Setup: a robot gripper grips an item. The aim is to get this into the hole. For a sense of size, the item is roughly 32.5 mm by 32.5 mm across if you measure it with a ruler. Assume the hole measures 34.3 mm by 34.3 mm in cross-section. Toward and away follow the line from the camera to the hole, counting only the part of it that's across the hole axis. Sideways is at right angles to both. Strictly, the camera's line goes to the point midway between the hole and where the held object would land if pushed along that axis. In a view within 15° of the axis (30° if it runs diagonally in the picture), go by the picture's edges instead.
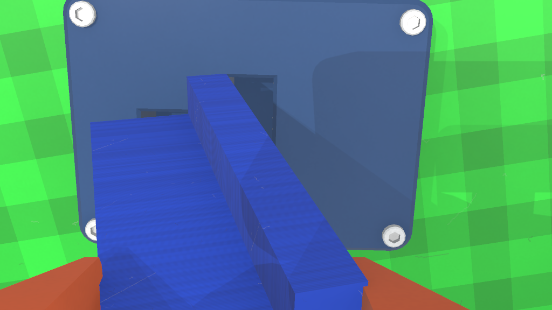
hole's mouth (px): (206, 141)
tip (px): (162, 141)
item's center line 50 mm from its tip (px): (196, 256)
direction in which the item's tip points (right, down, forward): [-0.28, -0.42, 0.86]
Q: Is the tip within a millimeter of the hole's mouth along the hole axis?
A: no
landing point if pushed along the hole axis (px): (169, 130)
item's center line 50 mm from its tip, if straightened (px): (109, 225)
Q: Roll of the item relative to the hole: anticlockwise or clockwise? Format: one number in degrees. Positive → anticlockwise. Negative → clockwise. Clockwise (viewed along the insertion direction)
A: 1.4
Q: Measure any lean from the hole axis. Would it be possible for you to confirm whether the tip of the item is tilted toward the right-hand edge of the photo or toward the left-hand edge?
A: It is tilted toward the left-hand edge.
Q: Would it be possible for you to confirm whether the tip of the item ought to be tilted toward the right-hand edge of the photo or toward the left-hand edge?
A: It ought to be tilted toward the right-hand edge.
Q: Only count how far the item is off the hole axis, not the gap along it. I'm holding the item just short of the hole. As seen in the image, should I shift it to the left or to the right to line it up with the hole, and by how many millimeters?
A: To the right, 10.1 mm
